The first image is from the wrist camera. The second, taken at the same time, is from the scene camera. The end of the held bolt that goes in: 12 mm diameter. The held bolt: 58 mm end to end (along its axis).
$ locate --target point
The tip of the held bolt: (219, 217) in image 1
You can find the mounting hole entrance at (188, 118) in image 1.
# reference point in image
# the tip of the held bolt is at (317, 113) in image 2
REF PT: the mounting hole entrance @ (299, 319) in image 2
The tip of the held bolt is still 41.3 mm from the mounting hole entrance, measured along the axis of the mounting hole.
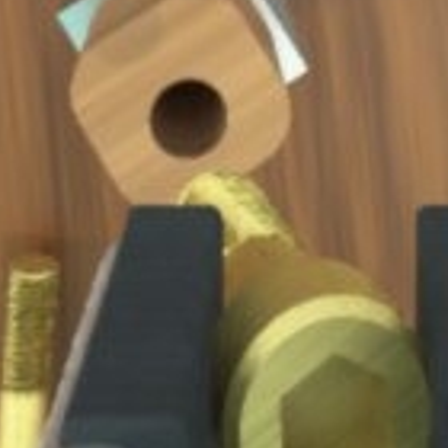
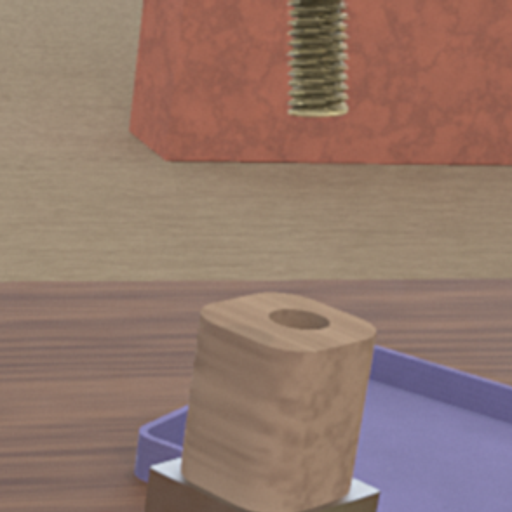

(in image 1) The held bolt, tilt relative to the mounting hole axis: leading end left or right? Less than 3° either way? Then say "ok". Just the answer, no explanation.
Left
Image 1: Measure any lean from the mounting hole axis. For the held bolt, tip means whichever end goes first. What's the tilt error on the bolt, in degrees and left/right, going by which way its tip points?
8° left
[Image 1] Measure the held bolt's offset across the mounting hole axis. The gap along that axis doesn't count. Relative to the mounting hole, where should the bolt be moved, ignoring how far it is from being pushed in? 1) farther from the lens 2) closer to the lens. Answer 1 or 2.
1
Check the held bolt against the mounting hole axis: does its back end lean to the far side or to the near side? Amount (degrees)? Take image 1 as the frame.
6° to the near side
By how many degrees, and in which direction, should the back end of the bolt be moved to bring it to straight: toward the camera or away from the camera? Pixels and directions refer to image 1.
6°, away from the camera
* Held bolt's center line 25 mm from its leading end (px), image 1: (258, 286)
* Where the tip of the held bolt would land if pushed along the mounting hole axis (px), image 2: (288, 312)
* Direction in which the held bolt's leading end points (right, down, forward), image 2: [0.04, 0.96, 0.27]
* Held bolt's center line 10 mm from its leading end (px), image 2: (317, 61)
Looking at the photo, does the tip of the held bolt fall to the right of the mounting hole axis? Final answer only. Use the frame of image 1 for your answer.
Yes
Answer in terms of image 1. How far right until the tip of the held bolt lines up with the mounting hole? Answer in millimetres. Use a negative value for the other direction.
-3.9
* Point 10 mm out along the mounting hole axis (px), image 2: (306, 272)
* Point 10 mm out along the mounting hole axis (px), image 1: (188, 140)
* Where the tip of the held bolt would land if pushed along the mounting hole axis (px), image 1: (213, 111)
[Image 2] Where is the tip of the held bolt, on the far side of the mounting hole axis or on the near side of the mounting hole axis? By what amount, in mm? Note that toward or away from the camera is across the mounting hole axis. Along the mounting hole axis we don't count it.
3.3 mm to the far side
